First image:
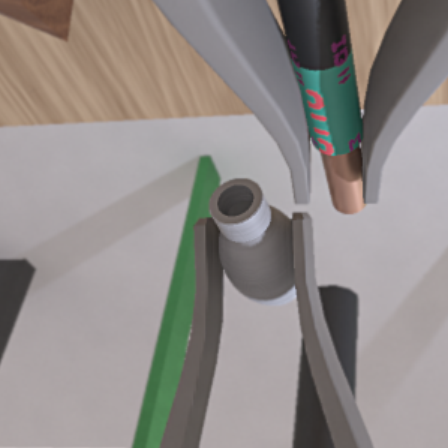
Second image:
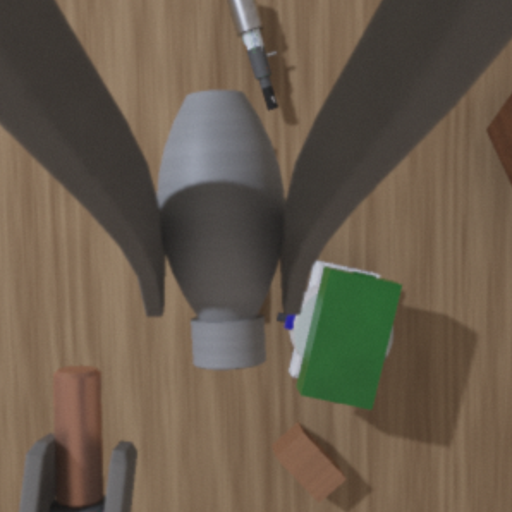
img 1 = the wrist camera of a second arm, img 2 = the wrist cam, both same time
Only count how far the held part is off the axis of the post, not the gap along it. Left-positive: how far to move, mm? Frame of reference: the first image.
-27 mm
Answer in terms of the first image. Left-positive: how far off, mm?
27 mm
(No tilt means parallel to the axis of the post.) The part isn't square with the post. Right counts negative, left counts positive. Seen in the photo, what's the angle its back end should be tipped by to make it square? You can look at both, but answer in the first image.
2°
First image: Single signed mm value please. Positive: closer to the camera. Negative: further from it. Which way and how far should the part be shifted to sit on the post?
11
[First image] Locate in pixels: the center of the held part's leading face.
[235, 200]
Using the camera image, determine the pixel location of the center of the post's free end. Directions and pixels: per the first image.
[350, 200]
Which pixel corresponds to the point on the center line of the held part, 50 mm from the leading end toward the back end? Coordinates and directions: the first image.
[281, 286]
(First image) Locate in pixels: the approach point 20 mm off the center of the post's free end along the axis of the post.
[358, 240]
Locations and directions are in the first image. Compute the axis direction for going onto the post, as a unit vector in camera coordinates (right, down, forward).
[-0.12, -0.60, -0.80]
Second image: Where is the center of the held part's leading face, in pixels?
[229, 362]
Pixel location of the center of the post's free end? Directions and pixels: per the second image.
[76, 369]
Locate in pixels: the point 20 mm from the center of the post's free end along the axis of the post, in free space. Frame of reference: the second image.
[74, 263]
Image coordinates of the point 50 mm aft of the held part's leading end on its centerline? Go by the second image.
[215, 98]
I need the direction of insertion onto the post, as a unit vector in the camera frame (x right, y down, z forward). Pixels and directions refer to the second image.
[0.01, 1.00, 0.07]
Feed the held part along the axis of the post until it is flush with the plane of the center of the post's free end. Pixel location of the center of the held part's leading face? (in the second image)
[229, 365]
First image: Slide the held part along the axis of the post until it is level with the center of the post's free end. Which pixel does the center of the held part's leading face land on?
[235, 199]
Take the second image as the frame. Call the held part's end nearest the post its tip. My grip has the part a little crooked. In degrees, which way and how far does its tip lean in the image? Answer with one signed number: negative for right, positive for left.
-2°
